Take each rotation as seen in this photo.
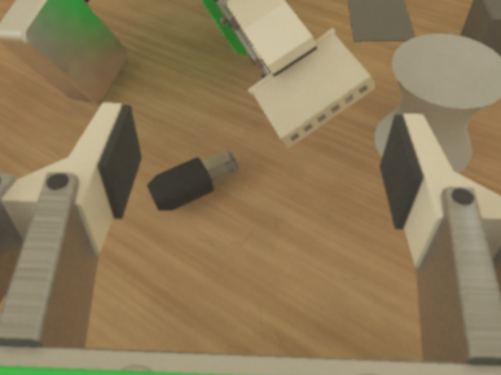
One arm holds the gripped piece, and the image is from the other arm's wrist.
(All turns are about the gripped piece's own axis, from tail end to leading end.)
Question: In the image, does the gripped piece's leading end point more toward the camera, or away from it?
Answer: toward
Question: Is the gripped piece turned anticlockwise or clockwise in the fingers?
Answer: anticlockwise
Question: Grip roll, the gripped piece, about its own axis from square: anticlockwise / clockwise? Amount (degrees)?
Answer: anticlockwise, 4°
